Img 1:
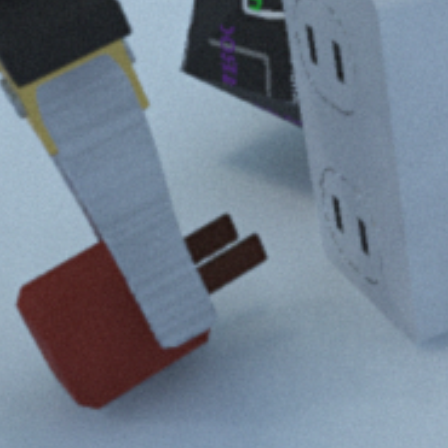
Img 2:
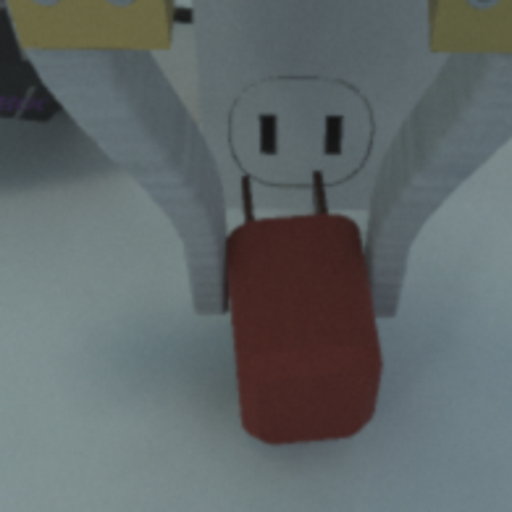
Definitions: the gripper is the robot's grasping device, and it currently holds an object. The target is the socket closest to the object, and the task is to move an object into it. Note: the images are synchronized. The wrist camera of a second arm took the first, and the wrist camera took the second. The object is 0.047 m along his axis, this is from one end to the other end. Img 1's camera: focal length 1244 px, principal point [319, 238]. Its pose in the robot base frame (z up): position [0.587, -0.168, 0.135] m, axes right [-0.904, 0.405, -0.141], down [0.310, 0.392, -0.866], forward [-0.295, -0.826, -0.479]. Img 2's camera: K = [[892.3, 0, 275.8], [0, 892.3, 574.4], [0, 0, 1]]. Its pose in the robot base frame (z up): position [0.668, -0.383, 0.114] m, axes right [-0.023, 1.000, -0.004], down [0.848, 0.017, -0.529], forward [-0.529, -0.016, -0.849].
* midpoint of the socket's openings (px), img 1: [350, 225]
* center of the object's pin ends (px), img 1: [247, 235]
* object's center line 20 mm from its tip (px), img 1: [165, 284]
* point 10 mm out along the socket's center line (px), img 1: [307, 239]
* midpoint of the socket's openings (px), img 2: [300, 135]
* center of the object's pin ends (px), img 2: [281, 185]
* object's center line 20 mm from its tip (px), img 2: [293, 274]
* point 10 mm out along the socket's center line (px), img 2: [300, 166]
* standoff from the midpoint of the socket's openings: 2.13 cm
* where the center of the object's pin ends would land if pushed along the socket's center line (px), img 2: [283, 116]
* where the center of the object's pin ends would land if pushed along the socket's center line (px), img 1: [341, 203]

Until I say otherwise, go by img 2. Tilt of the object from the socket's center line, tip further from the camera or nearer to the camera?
nearer

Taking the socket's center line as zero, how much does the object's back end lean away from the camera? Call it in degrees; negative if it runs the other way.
+9.8

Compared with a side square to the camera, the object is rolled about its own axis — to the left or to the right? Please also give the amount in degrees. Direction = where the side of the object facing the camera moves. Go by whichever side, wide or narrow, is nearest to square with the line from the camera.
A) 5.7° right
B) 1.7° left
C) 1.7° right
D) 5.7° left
A

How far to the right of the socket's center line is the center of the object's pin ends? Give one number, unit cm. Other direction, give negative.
-0.34

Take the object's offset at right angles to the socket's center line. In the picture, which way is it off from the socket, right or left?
left

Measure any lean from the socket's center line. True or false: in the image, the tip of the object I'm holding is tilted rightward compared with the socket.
False

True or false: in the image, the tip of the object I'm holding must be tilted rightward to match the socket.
True

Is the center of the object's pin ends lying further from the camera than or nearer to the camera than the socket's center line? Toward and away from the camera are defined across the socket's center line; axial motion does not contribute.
nearer

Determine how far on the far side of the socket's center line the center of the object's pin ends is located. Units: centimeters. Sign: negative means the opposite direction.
-0.36
